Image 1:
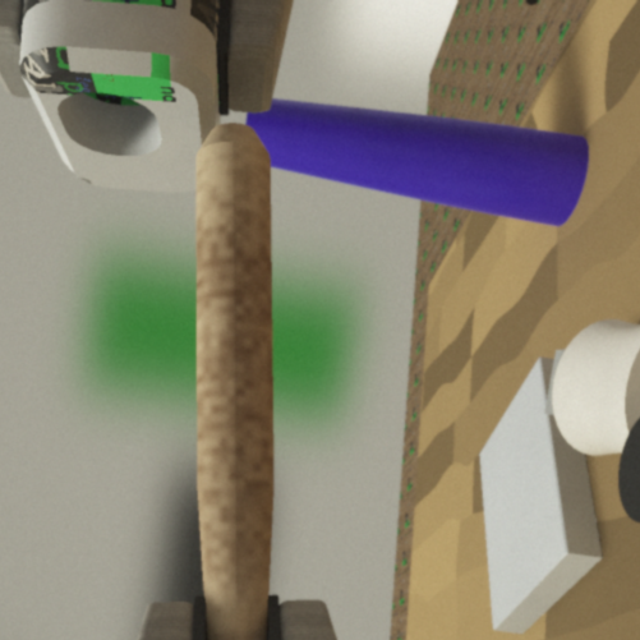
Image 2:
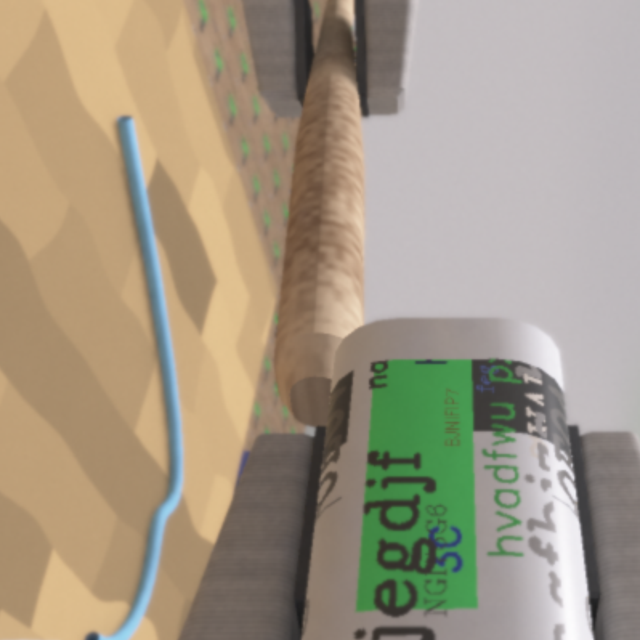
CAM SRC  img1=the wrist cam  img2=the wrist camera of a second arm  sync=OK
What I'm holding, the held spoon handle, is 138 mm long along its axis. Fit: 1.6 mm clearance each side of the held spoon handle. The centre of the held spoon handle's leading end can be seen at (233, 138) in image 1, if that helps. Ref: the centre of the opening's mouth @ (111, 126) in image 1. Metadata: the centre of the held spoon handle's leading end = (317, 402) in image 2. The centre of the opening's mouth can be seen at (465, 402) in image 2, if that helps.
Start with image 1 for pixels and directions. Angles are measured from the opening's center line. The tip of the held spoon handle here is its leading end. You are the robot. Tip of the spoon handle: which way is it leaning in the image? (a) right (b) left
b

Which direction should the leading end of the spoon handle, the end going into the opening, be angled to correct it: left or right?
right

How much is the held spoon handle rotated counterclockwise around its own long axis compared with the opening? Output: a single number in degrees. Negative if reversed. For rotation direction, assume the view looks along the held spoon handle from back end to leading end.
0

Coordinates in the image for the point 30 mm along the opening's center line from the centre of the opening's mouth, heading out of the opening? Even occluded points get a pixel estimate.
(97, 340)

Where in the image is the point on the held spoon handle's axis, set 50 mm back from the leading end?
(236, 496)

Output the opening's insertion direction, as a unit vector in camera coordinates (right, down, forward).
[0.05, -1.00, 0.07]

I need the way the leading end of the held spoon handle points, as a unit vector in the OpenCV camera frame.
[-0.01, -1.00, 0.07]

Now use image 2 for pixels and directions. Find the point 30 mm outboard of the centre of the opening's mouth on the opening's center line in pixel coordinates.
(462, 236)

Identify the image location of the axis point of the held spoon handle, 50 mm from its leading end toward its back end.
(330, 154)

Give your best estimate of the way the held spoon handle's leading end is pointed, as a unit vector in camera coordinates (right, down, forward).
[0.08, 0.65, -0.76]

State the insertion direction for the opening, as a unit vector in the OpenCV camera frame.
[0.02, 0.65, -0.76]

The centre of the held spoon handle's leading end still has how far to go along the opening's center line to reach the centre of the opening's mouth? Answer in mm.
0.3 mm

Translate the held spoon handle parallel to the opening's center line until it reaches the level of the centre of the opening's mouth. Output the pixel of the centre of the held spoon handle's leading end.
(317, 404)

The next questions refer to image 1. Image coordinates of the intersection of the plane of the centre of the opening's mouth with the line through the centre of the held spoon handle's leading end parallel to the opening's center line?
(233, 135)
